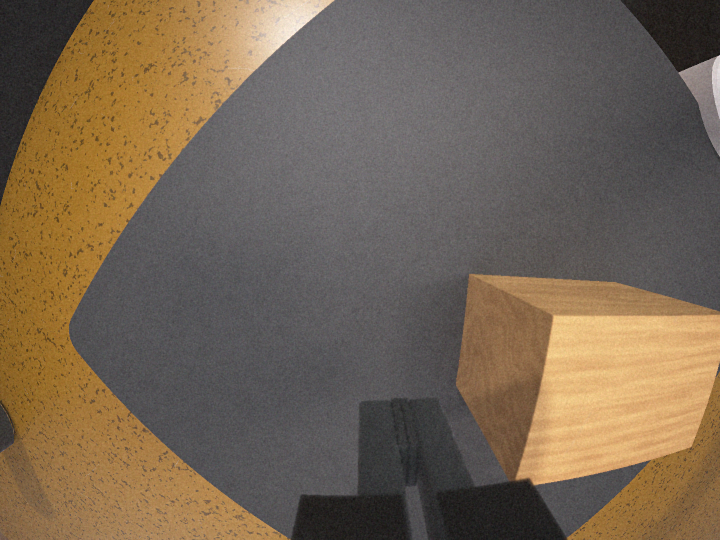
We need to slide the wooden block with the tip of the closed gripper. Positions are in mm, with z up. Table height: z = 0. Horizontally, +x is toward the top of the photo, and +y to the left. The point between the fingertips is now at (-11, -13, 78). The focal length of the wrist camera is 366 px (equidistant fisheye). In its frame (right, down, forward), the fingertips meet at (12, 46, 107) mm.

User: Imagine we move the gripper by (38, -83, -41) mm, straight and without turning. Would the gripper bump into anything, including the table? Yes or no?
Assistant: Yes

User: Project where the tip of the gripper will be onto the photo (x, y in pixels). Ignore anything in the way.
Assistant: (575, 276)

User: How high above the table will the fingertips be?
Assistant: 37 mm

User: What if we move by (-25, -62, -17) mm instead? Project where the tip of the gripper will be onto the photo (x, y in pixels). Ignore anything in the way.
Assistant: (539, 436)

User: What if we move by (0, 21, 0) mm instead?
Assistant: (331, 417)

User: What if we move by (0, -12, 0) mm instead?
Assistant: (435, 415)

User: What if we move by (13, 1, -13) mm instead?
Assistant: (393, 362)
